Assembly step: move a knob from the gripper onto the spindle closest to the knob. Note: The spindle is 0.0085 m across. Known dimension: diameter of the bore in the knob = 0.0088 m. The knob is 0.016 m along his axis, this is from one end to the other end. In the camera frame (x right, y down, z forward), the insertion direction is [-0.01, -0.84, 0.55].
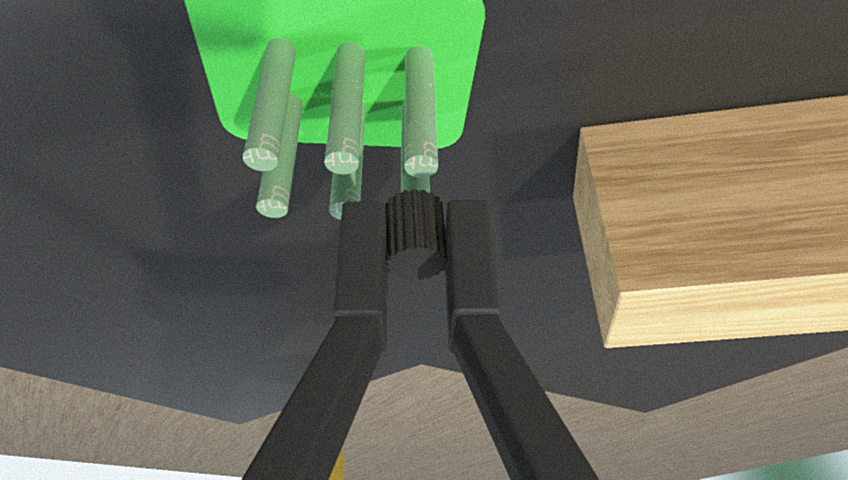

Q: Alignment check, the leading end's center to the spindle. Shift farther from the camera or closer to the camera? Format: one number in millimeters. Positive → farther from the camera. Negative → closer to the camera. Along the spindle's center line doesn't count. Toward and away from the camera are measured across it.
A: -0.3
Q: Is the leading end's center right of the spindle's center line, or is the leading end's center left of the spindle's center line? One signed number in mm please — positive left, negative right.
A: 2.0
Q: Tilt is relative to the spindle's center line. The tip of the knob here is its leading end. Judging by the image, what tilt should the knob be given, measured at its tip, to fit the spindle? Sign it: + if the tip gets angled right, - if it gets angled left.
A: 2°
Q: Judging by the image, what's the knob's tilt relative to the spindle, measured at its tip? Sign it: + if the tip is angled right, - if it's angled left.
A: -2°
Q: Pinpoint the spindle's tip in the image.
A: (421, 166)
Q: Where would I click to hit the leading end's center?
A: (413, 207)
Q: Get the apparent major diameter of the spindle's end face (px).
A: 33 px
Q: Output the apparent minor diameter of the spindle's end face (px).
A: 22 px
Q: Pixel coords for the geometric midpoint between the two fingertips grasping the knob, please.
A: (416, 227)
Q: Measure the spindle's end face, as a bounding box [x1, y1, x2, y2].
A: [404, 155, 438, 177]
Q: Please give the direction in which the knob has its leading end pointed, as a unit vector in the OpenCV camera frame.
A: [-0.06, -0.84, 0.55]
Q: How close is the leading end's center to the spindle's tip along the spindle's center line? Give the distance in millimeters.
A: 12.8 mm
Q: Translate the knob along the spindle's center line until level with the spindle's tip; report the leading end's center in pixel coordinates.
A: (413, 167)
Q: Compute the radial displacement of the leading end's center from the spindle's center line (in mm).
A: 2.1 mm
